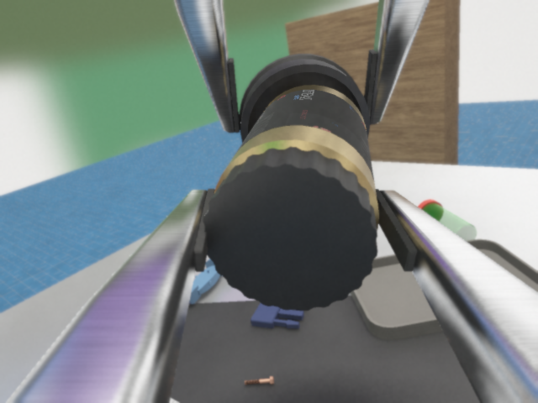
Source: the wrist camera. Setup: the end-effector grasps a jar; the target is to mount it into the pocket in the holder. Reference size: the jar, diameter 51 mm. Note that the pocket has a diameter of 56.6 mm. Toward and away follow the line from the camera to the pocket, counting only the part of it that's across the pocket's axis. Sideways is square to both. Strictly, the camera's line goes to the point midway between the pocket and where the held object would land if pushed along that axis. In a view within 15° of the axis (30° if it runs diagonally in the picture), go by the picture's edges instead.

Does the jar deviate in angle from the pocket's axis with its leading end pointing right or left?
right
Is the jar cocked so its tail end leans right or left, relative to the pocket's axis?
left
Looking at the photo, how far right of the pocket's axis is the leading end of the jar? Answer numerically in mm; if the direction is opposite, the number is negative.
1
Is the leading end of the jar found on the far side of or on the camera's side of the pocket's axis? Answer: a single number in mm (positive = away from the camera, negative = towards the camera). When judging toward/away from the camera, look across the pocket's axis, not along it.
1
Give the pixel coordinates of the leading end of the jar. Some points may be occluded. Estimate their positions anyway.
[310, 139]
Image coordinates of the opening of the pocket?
[305, 131]
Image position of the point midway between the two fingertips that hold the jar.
[293, 197]
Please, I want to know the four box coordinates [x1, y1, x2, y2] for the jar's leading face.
[262, 88, 362, 183]
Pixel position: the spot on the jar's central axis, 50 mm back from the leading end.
[300, 185]
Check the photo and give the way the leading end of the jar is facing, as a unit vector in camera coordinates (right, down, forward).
[0.19, -0.47, 0.86]
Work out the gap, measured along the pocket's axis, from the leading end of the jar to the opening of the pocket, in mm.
10 mm
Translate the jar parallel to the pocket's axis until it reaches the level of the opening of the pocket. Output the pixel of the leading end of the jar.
[308, 132]
